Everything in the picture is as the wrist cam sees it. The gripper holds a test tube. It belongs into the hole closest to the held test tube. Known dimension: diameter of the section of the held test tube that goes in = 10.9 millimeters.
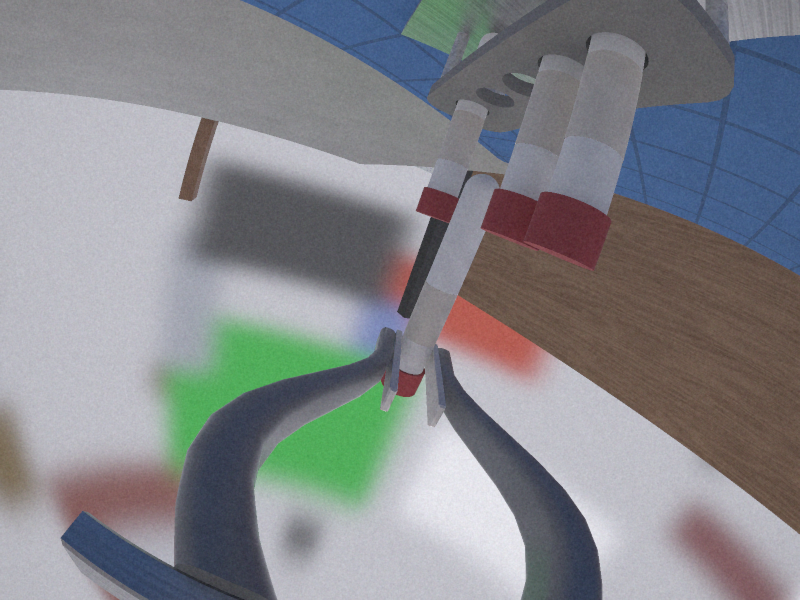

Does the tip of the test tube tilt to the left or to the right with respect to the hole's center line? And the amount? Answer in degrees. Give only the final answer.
3 degrees right

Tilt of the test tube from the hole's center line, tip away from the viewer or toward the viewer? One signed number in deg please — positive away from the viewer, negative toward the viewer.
-4

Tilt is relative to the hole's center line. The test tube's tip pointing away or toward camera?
toward
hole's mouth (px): (495, 97)
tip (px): (488, 175)
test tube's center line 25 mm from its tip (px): (457, 251)
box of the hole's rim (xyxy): [475, 87, 514, 107]
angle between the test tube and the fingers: 90 degrees
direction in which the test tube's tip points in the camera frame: [0.35, -0.88, -0.32]
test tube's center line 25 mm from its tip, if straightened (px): (460, 253)
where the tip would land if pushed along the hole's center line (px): (512, 105)
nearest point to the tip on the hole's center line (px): (470, 168)
